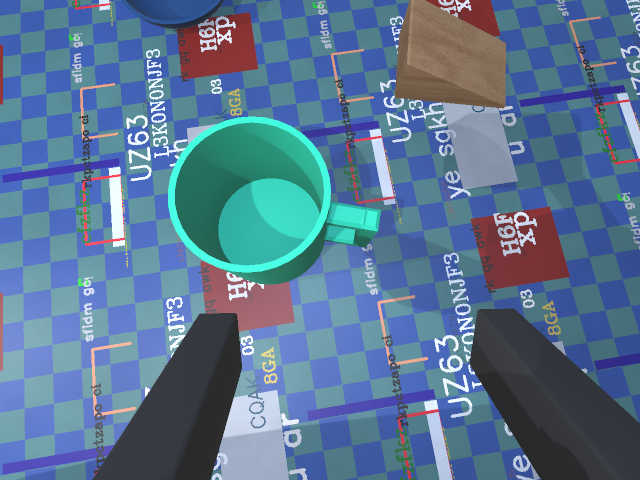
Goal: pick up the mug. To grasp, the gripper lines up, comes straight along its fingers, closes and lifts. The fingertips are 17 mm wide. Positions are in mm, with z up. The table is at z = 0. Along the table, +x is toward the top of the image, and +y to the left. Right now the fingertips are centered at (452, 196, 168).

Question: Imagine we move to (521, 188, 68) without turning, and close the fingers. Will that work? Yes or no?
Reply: Yes

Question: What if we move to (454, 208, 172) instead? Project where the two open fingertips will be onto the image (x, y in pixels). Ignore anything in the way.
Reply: (188, 332) and (431, 328)

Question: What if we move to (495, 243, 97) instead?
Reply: (174, 231) and (302, 230)

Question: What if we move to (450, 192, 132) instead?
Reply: (271, 338) and (440, 335)

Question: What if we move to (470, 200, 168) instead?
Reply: (226, 268) and (451, 265)
